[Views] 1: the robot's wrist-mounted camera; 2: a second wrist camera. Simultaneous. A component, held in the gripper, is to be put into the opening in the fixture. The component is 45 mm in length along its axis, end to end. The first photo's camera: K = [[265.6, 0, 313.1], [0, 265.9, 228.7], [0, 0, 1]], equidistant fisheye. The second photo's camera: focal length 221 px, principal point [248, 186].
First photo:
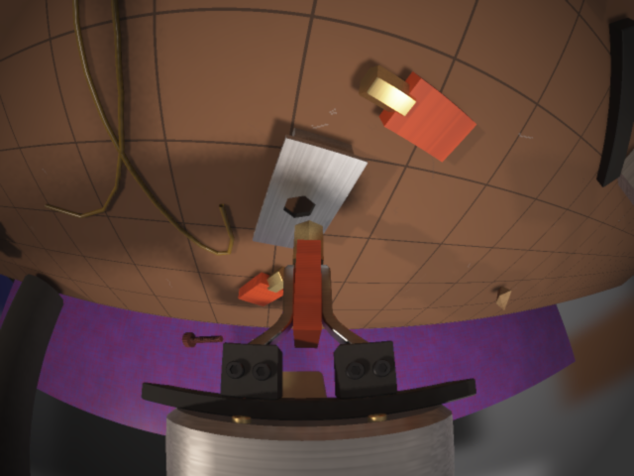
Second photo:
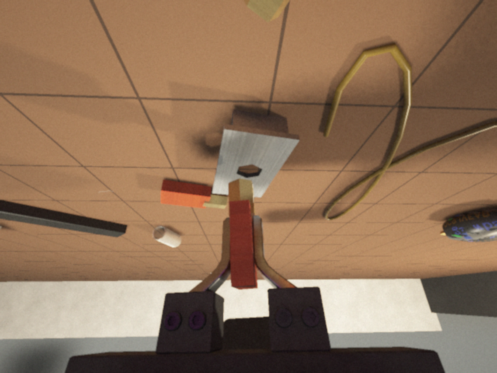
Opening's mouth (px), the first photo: [299, 207]
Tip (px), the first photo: [308, 230]
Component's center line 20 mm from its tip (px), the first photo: [307, 273]
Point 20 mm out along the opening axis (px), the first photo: [299, 245]
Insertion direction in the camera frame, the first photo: [-0.05, -0.77, 0.64]
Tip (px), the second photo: [240, 184]
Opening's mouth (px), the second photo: [249, 171]
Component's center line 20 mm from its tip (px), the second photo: [242, 224]
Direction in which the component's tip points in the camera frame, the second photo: [-0.06, -0.88, 0.47]
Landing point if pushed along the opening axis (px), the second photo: [241, 168]
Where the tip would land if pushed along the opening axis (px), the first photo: [308, 213]
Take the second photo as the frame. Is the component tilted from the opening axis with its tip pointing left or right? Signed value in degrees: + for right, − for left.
-2.8
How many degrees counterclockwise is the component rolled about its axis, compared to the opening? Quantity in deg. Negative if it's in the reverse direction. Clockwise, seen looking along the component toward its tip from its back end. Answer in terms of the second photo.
18.1
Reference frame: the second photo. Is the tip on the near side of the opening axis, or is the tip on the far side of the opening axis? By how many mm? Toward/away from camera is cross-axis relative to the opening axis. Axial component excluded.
3 mm to the near side
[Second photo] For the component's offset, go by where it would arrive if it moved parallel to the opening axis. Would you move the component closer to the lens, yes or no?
No
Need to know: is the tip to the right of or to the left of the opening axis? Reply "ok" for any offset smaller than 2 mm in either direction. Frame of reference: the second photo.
Left
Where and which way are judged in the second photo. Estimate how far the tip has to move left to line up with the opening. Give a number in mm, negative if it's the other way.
-4
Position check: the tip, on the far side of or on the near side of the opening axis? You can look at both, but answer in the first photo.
Far side
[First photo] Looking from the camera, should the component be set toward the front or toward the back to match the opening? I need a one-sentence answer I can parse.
It should be set toward the front.
